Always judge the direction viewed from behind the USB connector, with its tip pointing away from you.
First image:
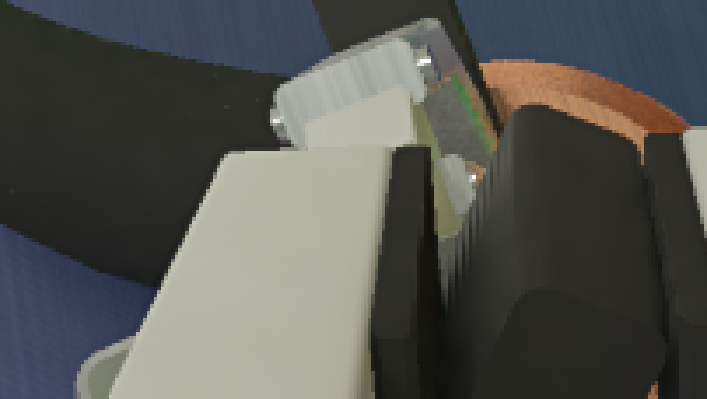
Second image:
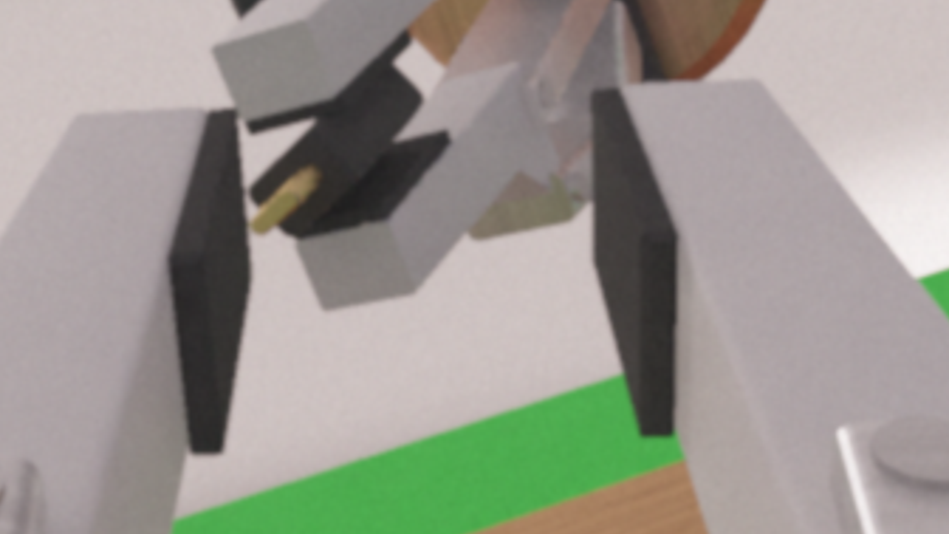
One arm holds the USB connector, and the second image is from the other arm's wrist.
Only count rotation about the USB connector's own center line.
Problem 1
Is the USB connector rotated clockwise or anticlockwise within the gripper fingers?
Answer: Clockwise

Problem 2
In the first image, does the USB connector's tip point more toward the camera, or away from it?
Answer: Away

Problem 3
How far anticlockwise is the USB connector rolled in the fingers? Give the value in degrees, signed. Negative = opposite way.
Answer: -25
